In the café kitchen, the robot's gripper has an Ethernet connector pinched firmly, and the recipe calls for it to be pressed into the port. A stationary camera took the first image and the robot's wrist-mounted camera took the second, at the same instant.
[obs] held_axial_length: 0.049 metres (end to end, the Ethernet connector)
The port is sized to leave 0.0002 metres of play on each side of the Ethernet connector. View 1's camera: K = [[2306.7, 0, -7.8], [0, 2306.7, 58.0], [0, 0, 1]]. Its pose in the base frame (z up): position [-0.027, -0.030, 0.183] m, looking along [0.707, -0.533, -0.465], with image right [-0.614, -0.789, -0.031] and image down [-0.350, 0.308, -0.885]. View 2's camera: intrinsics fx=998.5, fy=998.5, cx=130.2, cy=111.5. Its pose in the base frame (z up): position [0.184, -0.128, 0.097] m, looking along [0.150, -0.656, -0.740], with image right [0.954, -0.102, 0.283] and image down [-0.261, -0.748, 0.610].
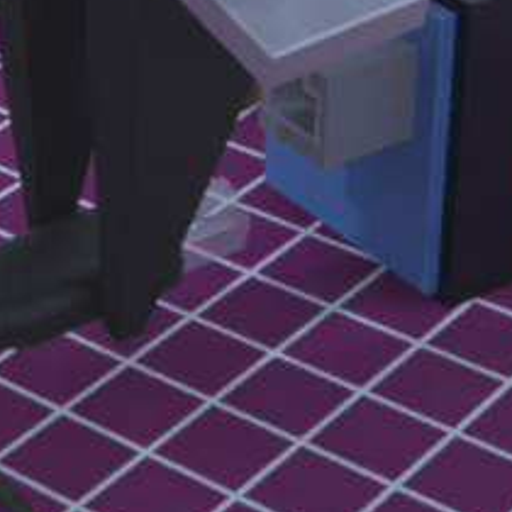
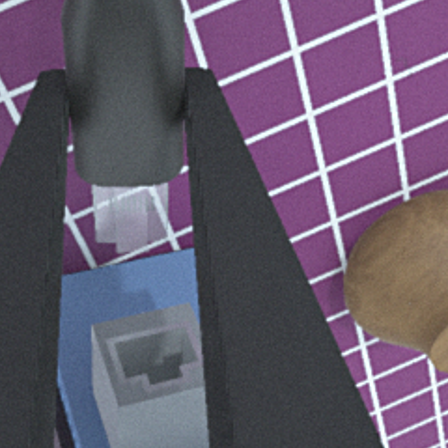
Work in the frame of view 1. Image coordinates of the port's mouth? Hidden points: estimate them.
(292, 102)
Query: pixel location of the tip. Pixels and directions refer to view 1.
(227, 210)
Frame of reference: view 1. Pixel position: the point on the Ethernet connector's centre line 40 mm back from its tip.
(22, 292)
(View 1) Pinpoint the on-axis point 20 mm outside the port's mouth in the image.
(189, 137)
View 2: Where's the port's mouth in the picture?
(155, 352)
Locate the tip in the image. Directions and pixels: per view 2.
(132, 228)
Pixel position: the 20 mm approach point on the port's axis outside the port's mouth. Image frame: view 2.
(159, 268)
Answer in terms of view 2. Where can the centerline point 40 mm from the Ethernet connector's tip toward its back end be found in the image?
(123, 29)
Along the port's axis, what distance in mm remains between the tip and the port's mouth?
12.0 mm
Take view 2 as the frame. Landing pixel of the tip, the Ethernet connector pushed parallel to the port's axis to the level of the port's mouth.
(131, 276)
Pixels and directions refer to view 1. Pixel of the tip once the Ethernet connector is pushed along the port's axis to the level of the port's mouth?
(286, 188)
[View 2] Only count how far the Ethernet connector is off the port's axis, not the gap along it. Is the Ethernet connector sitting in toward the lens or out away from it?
out
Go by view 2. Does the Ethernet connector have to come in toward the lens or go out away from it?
in
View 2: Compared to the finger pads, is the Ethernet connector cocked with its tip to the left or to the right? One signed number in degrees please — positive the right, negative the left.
1
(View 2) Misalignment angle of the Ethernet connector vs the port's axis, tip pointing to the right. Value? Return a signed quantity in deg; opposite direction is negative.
2
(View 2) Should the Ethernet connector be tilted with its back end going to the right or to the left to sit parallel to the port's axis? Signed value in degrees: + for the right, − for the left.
2
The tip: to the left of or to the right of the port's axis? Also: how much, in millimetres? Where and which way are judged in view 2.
Left, 4.5 mm
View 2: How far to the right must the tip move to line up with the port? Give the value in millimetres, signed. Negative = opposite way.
4.5
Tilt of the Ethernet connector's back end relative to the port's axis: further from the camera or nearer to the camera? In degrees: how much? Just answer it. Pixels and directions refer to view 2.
Nearer, 1 degree
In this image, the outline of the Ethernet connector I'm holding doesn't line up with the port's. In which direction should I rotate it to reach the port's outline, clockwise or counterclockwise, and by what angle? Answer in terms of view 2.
Counterclockwise, 16°.
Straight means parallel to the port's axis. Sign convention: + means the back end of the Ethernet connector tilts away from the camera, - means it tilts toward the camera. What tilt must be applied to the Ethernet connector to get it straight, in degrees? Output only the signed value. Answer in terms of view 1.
+2
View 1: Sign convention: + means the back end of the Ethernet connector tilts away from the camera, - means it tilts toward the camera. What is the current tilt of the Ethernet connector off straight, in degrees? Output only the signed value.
-2
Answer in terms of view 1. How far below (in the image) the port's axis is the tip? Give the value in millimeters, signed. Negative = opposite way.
12.7
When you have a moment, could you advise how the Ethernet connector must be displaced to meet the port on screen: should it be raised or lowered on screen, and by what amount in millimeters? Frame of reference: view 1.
Raised, 12.7 mm
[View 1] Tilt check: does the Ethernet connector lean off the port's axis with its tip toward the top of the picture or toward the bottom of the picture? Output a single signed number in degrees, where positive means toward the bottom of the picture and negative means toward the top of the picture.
-2
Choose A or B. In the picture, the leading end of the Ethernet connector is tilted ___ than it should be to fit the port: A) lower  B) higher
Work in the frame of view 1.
B
